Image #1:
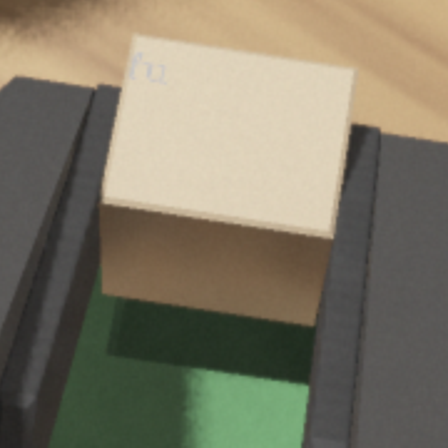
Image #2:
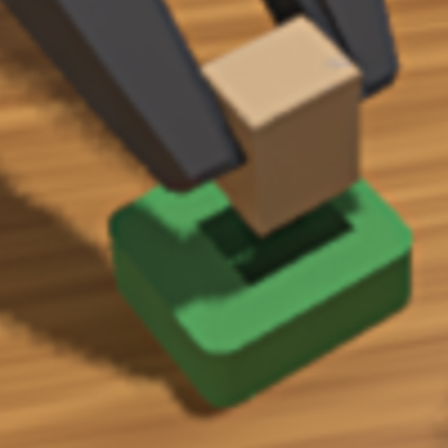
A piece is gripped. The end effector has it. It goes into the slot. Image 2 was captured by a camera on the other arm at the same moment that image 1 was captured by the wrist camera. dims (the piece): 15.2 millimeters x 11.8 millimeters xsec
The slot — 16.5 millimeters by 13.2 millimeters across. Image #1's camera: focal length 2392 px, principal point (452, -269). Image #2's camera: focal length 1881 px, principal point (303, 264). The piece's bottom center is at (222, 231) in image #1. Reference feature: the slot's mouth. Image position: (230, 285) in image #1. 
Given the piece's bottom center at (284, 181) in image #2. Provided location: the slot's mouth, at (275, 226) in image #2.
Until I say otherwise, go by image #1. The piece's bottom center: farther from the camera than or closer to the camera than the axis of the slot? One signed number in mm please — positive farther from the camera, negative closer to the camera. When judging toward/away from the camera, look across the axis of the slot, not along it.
1.1
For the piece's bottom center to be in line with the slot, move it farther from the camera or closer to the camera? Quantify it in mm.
1.1 mm closer
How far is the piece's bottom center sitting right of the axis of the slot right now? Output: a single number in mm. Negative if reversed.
-1.0
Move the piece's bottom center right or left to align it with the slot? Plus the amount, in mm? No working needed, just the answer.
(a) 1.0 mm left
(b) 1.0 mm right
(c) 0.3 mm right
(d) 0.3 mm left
b
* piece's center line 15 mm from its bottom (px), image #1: (229, 160)
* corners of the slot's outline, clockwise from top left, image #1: (138, 185), (351, 218), (326, 388), (105, 354)
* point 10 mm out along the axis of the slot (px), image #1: (235, 243)
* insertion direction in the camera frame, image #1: [-0.11, 0.50, 0.86]
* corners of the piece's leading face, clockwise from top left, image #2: (209, 179), (307, 127), (360, 183), (260, 237)
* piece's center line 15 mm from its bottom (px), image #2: (280, 99)
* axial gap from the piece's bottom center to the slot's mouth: 9.2 mm
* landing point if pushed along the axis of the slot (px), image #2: (286, 227)
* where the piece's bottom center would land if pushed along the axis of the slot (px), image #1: (218, 270)
